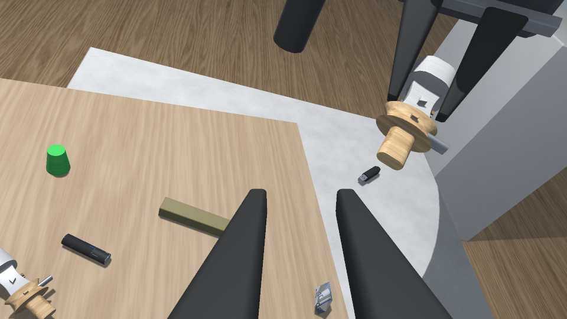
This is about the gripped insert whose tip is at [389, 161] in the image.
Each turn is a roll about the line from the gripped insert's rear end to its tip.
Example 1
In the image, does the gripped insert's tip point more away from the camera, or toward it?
Toward
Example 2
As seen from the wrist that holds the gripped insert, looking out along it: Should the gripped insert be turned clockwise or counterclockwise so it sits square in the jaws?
Clockwise
